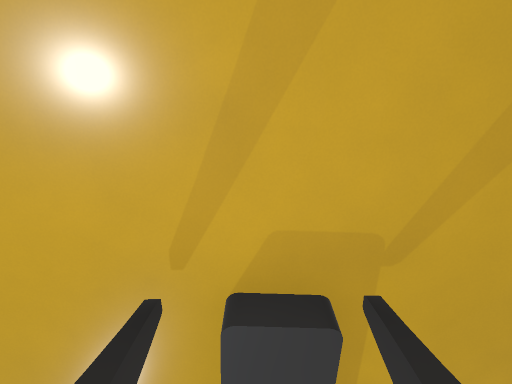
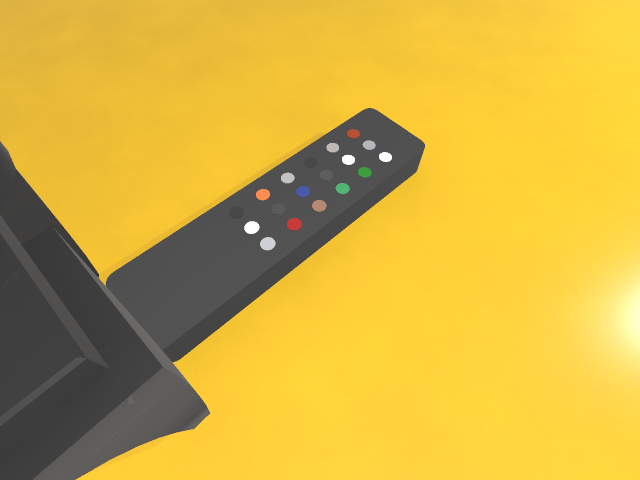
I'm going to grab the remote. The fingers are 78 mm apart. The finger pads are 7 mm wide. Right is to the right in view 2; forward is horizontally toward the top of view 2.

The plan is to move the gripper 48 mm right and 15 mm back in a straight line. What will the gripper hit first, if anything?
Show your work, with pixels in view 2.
Path of the gripper's tip: [139, 340] to [251, 378]
Height above the table: 8 mm to 8 mm
After 12 mm, a finger hits the remote at [113, 272].
Answer: The remote
